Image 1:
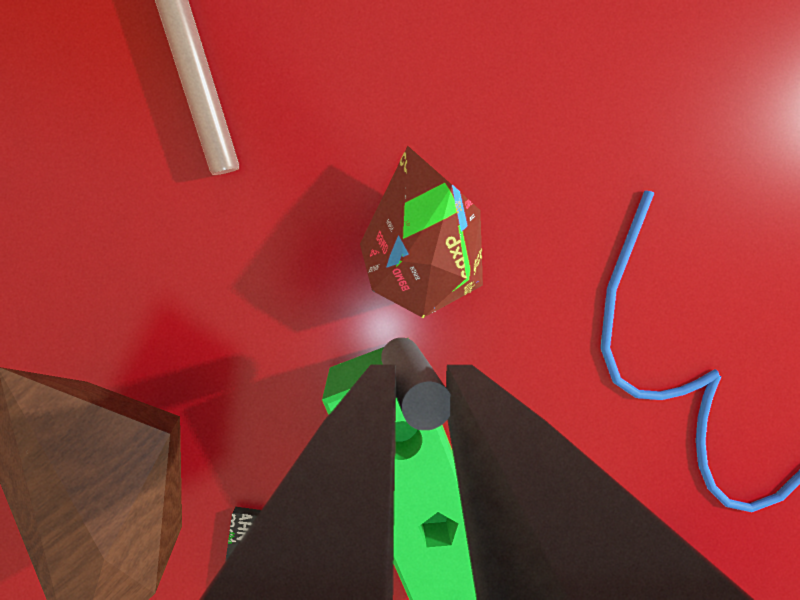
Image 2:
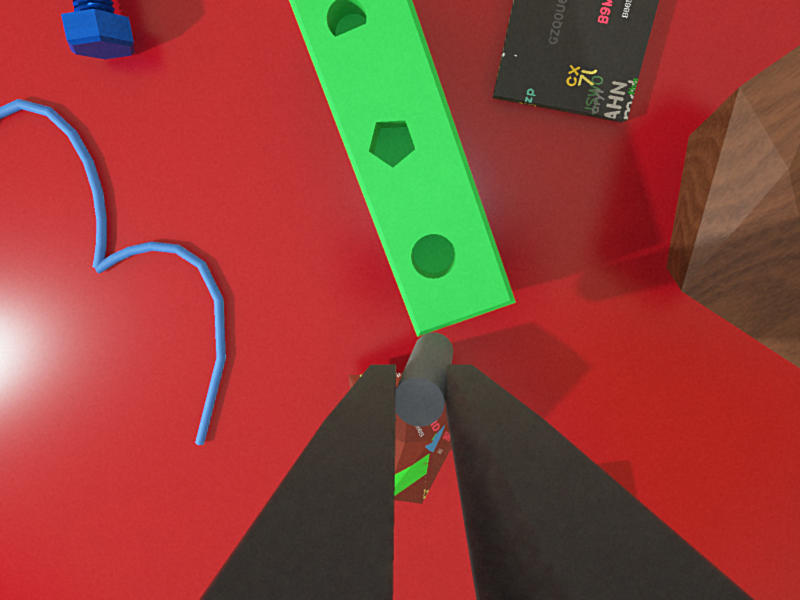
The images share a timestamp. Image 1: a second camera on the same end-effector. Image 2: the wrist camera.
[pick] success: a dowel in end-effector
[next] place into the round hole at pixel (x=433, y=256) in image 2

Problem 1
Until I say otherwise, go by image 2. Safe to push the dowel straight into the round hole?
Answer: Not yet. Tilt the dowel's back end 5° right, pivoting on its leading end. Move the dowel 28.3 mm up in the image. Then slide it straight in.
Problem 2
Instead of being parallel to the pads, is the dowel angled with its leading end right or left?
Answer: Right
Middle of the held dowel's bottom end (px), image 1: (400, 356)
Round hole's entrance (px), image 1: (401, 440)
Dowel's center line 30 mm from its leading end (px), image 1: (419, 391)
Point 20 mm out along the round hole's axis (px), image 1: (406, 474)
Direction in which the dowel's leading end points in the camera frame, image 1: [-0.15, -0.18, 0.97]
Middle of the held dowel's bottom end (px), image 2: (433, 351)
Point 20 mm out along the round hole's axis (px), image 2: (433, 265)
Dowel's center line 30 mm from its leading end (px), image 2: (422, 387)
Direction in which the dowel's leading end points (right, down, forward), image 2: [0.15, -0.20, 0.97]
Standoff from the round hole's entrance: 1.8 mm
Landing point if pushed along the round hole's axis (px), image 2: (433, 349)
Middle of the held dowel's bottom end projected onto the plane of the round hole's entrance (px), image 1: (400, 354)
